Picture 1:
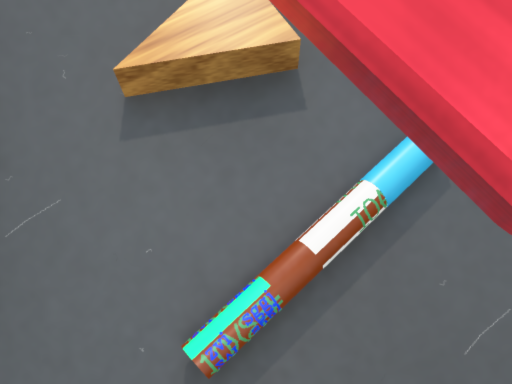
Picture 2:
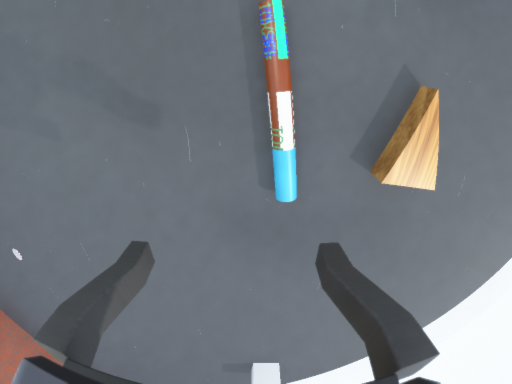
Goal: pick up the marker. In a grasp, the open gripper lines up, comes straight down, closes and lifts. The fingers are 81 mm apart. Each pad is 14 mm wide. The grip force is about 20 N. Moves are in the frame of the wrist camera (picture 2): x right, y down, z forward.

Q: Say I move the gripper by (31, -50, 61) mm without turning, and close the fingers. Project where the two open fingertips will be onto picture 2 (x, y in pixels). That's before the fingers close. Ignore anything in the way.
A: (227, 163) and (336, 164)

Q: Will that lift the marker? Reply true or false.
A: true

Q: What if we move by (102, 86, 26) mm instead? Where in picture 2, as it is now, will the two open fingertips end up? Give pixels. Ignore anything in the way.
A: (327, 356) and (418, 334)

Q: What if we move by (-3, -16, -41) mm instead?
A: (93, 234) and (343, 238)

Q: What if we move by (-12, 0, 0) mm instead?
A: (132, 251) and (293, 255)

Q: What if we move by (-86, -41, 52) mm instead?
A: (87, 178) and (175, 175)

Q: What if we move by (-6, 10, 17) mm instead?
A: (156, 261) and (298, 263)

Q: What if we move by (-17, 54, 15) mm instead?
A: (148, 324) and (277, 332)

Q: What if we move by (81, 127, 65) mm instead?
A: (288, 364) and (369, 351)

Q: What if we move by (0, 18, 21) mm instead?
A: (168, 273) and (306, 274)
